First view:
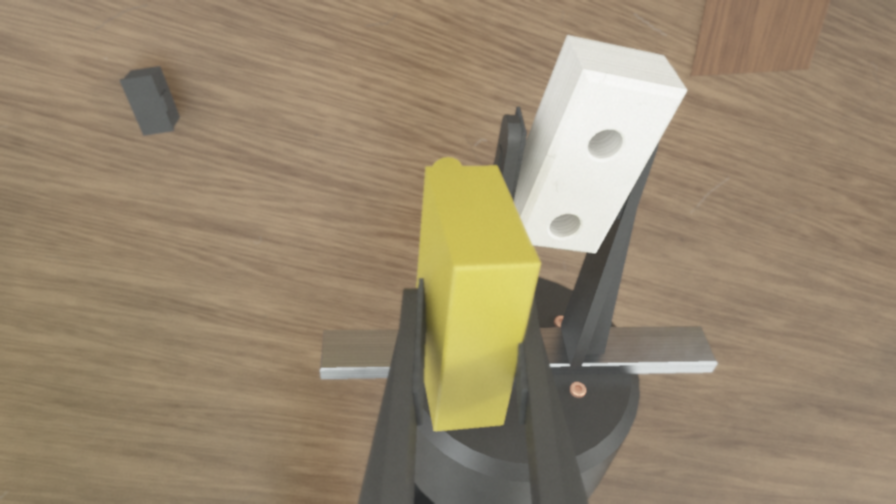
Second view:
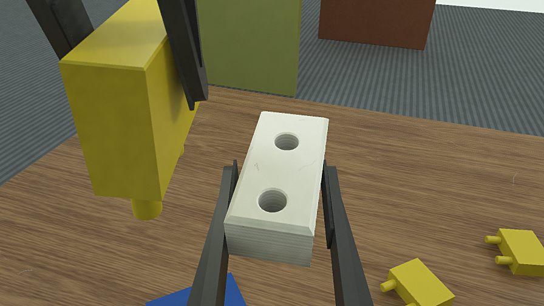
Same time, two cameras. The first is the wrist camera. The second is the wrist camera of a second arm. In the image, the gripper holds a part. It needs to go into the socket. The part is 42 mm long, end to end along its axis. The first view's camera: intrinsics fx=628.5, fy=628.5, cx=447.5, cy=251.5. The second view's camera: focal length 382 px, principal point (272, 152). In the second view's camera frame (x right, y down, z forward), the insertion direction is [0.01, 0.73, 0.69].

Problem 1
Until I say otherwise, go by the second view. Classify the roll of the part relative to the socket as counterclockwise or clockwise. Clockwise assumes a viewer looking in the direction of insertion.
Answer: counterclockwise
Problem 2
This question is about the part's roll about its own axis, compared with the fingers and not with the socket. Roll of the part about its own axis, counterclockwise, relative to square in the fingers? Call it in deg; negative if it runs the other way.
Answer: -7
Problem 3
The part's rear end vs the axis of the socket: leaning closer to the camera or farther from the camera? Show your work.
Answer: If it were straight, the part would be seen about 45° from end-on
It's seen about 49° from end-on
Its rear end leans 49 - 45 = 4° farther from the camera, so its leading end points closer to the camera
Answer: farther
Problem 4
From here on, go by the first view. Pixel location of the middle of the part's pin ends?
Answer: (441, 215)
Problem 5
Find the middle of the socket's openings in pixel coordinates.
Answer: (584, 188)
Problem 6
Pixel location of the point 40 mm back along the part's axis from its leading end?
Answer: (479, 347)
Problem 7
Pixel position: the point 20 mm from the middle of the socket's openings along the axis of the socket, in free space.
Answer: (607, 251)
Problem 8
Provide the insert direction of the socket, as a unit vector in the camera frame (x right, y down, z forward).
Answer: [-0.08, -0.70, 0.71]
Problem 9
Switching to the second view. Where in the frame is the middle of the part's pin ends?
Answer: (161, 179)
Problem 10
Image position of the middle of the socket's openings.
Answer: (280, 168)
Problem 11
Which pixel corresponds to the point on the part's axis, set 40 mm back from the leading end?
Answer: (142, 32)
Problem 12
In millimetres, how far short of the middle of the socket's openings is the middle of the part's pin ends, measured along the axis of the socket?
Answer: 1.9 mm
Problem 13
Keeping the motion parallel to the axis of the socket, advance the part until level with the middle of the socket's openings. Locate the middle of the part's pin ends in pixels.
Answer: (162, 184)
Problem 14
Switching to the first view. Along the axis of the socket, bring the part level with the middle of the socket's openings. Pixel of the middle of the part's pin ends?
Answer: (441, 209)
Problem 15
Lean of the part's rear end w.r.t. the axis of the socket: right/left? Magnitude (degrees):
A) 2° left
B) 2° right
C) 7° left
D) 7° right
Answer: D
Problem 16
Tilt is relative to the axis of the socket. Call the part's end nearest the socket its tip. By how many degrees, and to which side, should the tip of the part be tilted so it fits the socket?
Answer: 7° to the right
